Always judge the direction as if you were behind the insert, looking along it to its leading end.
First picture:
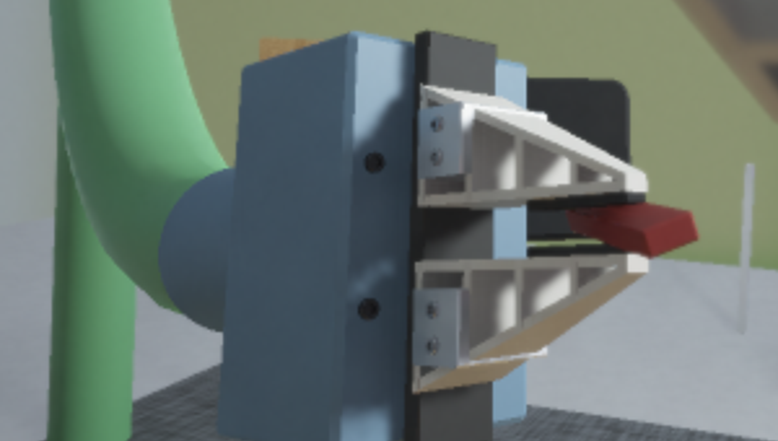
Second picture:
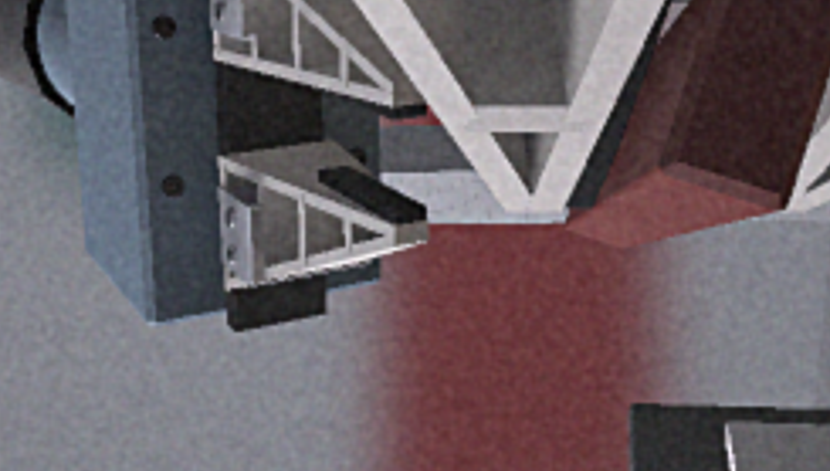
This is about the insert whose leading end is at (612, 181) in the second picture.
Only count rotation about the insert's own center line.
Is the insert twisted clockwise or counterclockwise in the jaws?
Clockwise

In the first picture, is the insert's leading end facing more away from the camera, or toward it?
Toward
